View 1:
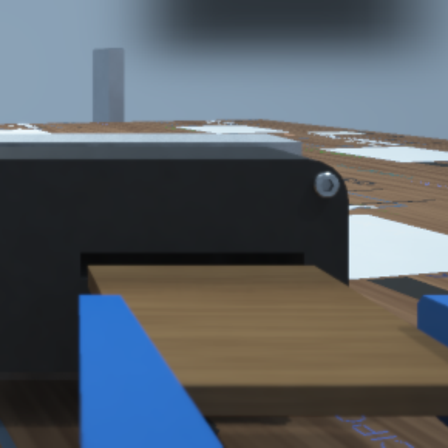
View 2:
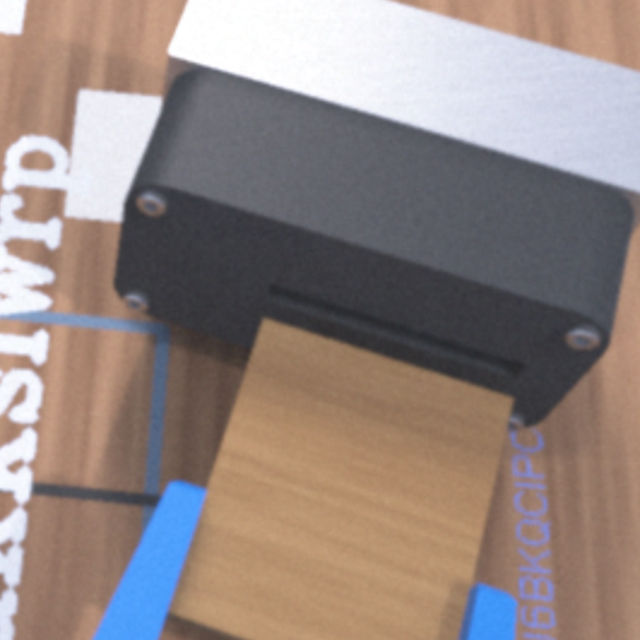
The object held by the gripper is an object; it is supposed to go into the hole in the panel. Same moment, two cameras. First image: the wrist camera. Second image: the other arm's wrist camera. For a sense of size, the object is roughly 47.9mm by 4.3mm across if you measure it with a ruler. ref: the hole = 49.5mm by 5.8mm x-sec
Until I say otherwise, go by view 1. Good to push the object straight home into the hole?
Yes. It's lined up and straight, so guide it straight in.
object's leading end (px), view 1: [201, 275]
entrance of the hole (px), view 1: [192, 266]
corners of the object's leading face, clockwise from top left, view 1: [87, 265], [314, 265], [314, 286], [87, 286]
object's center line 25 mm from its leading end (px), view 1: [239, 313]
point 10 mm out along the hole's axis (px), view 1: [205, 278]
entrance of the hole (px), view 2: [393, 331]
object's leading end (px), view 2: [384, 362]
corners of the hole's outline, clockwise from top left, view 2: [271, 284], [526, 365], [515, 379], [265, 299]
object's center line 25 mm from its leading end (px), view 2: [351, 477]
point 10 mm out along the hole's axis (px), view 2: [380, 375]
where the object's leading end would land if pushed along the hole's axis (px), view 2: [392, 332]
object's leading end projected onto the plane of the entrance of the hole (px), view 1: [192, 267]
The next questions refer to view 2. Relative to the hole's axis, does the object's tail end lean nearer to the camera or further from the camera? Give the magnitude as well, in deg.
0°
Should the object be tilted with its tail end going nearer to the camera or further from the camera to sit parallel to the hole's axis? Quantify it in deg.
0°
